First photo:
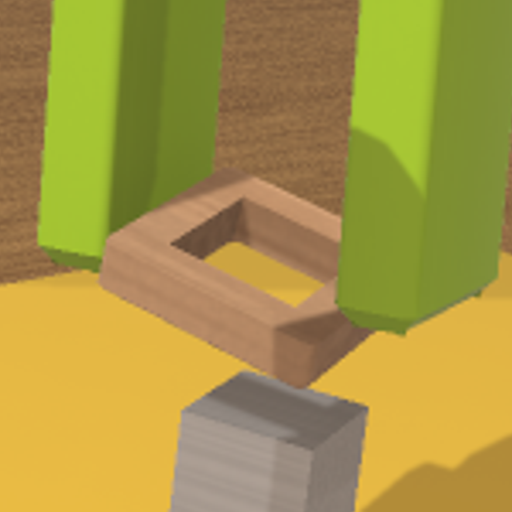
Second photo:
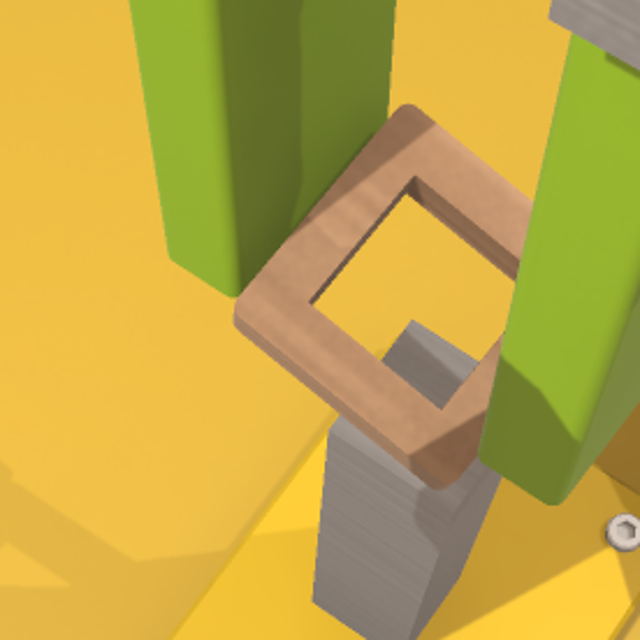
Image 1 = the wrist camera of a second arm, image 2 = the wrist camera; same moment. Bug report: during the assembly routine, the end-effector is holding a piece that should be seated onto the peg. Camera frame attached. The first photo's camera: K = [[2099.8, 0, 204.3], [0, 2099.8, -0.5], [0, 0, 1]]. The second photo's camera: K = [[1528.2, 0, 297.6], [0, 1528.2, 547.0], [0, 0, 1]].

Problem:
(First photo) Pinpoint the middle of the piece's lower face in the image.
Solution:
[257, 293]
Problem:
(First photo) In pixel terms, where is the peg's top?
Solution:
[276, 408]
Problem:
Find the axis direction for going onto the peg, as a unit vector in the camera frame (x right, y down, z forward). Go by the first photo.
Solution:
[-0.11, 0.97, 0.20]
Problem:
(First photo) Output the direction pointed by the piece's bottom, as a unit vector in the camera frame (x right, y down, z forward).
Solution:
[-0.20, 0.90, 0.39]
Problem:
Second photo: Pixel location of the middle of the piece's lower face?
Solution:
[418, 306]
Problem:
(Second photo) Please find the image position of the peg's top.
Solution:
[432, 413]
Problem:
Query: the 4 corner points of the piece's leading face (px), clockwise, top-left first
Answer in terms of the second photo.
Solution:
[397, 119], [606, 290], [440, 496], [227, 322]
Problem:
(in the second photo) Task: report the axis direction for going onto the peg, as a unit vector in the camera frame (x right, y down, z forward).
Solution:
[-0.02, 0.30, 0.95]
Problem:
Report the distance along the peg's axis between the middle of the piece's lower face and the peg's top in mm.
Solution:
7.8 mm
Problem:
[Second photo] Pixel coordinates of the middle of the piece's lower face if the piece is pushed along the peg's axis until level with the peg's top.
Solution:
[409, 351]
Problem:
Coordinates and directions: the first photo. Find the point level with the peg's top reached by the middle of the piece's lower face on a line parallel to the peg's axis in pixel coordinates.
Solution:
[246, 381]
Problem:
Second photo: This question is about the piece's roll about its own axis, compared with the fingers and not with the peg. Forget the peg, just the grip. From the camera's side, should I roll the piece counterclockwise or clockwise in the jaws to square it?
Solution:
counterclockwise
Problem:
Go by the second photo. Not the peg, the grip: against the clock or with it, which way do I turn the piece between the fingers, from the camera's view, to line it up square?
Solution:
against
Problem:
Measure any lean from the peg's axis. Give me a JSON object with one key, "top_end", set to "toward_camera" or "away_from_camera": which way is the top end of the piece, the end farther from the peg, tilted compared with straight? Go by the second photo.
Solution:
{"top_end": "toward_camera"}
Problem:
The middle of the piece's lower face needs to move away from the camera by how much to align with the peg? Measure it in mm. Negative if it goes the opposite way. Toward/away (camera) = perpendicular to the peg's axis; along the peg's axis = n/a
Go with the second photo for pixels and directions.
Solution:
-4.8
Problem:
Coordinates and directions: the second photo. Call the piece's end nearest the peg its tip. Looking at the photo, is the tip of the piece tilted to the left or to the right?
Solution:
To the left.
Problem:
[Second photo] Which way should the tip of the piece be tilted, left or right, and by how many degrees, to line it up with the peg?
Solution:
Right, 6 degrees
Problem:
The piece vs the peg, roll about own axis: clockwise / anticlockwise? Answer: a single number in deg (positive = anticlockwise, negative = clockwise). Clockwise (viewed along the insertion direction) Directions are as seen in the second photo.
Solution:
-3
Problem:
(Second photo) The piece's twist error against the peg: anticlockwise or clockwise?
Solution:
The twist error is clockwise.
